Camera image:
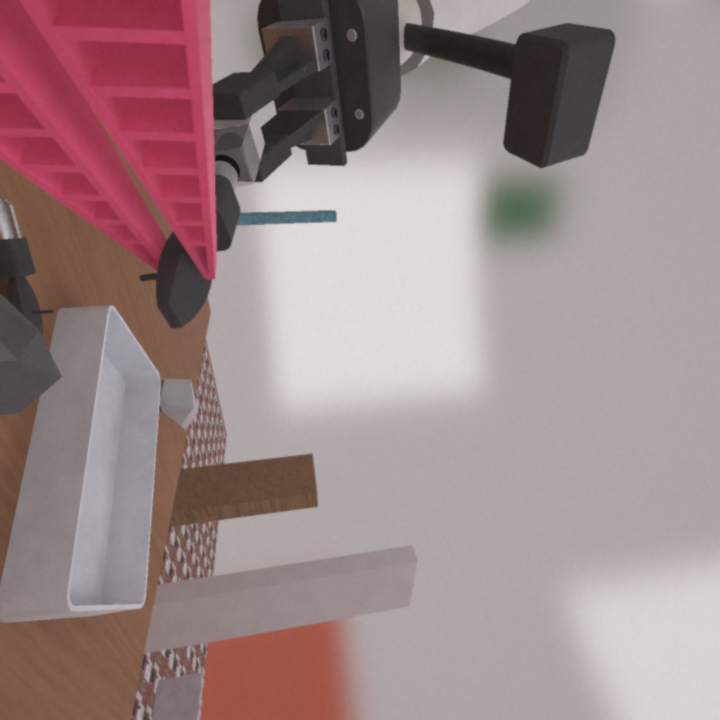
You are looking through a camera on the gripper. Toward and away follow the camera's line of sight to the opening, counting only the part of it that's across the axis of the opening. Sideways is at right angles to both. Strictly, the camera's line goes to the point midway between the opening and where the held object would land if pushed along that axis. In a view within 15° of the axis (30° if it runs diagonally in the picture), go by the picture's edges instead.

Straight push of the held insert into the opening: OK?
Yes. It's lined up and straight, so push it straight in.

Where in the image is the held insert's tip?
(224,172)

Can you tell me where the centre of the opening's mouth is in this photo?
(224,169)

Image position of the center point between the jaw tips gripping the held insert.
(192,270)

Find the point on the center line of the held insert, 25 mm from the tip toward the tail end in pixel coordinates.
(210,209)

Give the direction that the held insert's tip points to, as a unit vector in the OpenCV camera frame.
[-0.03, -0.75, 0.66]

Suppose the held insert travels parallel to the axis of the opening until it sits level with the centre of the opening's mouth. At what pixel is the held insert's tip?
(225,169)

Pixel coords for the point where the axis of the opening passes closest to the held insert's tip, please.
(223,172)

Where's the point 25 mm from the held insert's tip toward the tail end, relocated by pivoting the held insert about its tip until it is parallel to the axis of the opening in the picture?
(210,209)

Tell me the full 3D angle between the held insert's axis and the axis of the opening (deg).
0
